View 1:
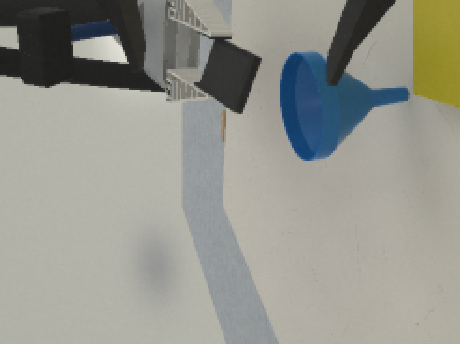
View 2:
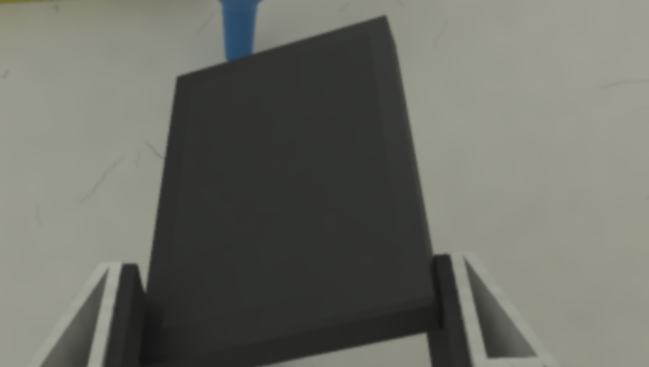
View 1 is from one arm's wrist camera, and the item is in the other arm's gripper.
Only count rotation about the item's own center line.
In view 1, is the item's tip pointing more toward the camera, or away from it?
Toward
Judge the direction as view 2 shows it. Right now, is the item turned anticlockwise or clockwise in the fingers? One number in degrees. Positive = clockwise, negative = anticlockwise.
-17
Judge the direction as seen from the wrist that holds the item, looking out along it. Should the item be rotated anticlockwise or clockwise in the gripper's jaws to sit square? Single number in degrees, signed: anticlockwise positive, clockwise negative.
-17
